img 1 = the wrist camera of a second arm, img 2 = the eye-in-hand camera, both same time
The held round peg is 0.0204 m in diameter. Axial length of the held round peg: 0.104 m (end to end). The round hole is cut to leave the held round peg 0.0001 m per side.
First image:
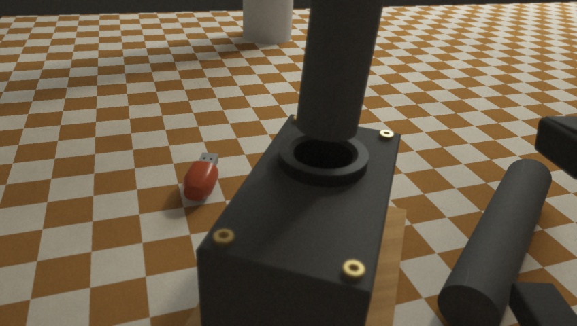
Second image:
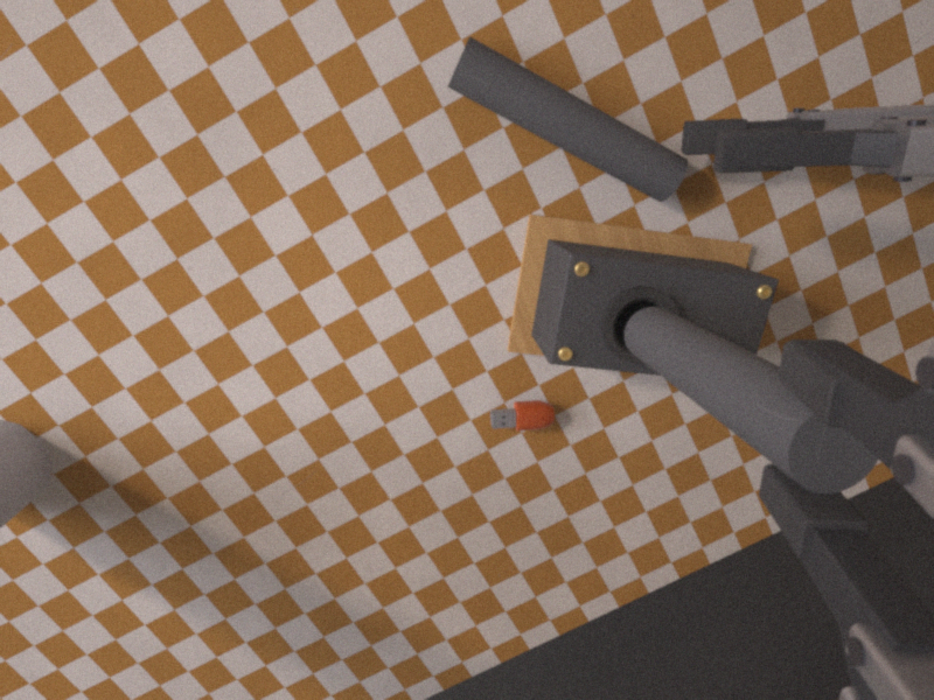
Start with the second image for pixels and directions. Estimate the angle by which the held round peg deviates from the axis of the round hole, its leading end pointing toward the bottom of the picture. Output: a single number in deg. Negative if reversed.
+3
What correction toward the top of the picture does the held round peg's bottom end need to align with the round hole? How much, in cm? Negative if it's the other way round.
0.00
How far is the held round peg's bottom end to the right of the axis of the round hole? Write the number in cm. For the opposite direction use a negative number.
0.00
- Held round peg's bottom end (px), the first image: [326, 126]
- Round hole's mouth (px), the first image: [323, 150]
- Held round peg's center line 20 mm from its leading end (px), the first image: [335, 68]
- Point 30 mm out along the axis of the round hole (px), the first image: [333, 65]
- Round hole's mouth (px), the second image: [642, 326]
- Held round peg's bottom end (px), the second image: [650, 333]
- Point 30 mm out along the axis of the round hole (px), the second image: [673, 350]
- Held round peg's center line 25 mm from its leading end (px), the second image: [678, 350]
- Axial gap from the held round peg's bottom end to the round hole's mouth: 0.92 cm
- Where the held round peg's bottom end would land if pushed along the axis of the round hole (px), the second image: [642, 326]
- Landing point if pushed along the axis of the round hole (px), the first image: [323, 150]
